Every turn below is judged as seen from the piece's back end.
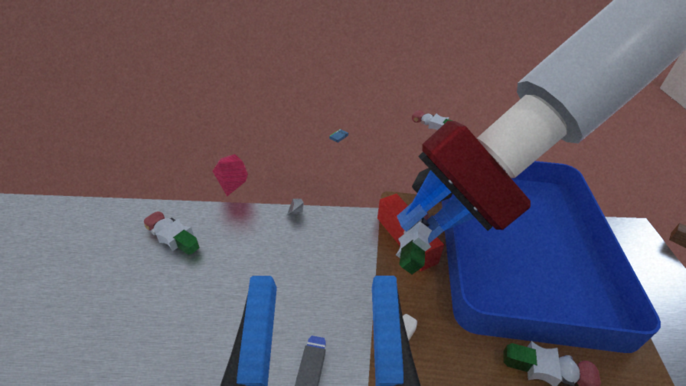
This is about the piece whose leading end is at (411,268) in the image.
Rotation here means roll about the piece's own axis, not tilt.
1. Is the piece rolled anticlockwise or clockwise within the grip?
Clockwise
